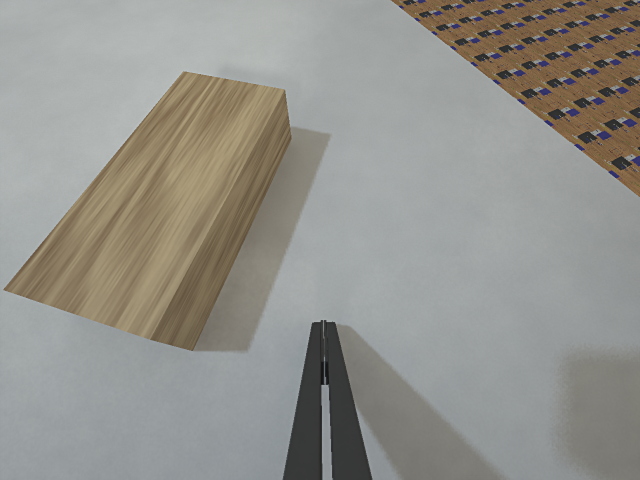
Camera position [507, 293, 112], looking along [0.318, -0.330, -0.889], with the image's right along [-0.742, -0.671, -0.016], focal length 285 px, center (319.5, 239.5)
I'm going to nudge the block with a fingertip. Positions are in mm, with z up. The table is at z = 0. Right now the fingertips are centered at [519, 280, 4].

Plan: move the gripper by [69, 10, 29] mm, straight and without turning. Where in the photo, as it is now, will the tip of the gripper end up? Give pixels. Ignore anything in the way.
[150, 196]

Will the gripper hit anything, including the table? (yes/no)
yes

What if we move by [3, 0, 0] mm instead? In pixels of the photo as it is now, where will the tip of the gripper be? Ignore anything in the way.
[318, 325]
